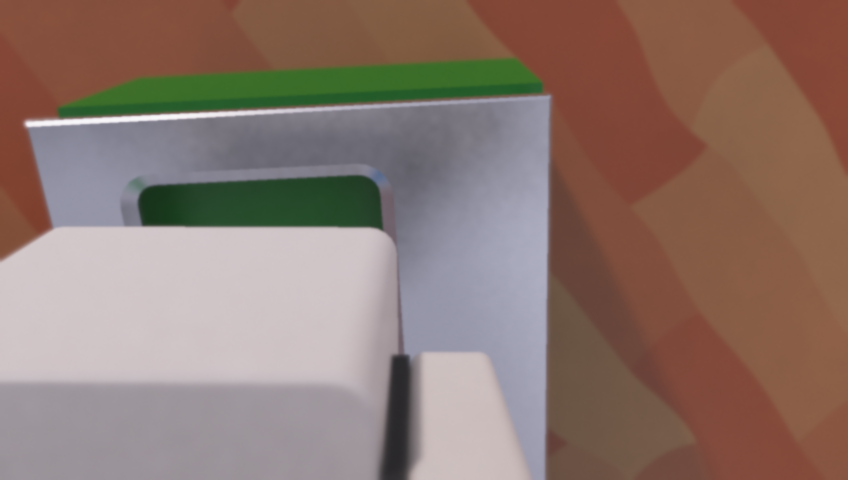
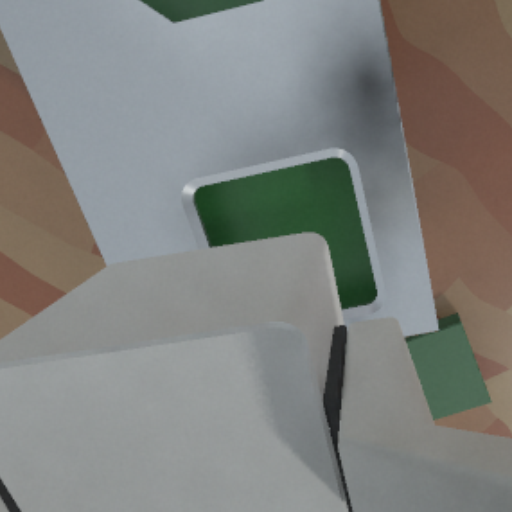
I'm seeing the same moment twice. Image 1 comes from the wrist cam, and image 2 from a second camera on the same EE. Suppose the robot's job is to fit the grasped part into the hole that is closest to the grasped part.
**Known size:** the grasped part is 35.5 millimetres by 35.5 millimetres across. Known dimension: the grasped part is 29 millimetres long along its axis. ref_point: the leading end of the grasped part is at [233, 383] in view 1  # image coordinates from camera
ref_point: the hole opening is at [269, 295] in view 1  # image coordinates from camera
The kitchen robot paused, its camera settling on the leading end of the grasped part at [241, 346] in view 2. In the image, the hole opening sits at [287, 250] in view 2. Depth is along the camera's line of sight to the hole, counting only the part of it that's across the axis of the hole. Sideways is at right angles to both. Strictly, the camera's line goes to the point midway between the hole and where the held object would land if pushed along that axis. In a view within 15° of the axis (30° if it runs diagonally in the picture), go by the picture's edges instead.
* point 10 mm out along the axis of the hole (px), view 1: [255, 325]
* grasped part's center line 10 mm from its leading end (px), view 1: [205, 438]
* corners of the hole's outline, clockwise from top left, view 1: [129, 188], [378, 176], [394, 391], [173, 401]
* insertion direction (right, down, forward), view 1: [0.00, -0.35, 0.94]
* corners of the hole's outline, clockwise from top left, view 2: [186, 190], [346, 154], [379, 304], [237, 332]
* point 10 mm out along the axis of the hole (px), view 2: [279, 264]
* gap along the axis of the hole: 34 mm
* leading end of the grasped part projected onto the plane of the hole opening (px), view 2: [278, 274]
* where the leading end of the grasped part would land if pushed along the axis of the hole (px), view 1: [289, 262]
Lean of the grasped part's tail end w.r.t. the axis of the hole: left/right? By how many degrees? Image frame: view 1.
1.1 degrees left
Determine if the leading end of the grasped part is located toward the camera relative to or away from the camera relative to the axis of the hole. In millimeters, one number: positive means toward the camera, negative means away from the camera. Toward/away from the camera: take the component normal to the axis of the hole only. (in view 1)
+6
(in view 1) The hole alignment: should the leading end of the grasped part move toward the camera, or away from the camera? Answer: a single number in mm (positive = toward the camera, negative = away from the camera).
-6
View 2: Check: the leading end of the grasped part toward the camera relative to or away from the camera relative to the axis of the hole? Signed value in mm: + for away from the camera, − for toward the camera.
+6
